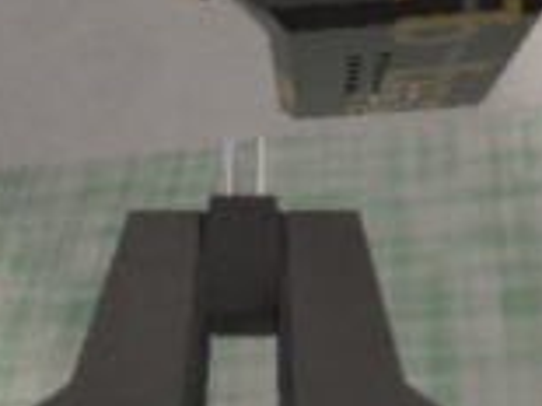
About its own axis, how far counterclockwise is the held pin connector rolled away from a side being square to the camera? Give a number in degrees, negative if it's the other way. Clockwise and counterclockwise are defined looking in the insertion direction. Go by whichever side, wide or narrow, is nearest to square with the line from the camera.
1
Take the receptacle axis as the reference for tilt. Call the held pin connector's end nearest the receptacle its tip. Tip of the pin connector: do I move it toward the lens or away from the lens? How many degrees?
Toward the lens, 6°
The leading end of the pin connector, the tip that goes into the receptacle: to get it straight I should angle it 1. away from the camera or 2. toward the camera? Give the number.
2
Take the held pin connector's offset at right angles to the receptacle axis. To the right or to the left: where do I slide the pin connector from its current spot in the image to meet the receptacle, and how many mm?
To the right, 16.4 mm
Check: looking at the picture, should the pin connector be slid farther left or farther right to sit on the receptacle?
Farther right
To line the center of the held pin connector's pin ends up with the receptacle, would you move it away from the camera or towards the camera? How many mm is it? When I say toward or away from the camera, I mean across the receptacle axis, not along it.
Towards, 2.1 mm
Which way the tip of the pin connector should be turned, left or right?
It should be turned to the left.
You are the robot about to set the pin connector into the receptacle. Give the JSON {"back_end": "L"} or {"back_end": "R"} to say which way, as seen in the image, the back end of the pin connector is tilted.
{"back_end": "L"}
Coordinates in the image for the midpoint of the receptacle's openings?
[366, 74]
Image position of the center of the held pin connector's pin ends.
[245, 159]
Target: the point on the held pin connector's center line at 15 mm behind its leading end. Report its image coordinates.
[243, 282]
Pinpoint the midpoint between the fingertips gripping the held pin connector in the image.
[244, 273]
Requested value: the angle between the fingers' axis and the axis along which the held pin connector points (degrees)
43°
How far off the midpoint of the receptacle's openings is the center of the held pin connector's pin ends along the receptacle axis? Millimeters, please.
9.1 mm
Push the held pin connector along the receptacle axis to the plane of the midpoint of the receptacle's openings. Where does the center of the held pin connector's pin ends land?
[241, 88]
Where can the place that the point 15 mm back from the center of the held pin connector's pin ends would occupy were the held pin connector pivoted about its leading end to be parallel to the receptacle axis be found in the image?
[252, 283]
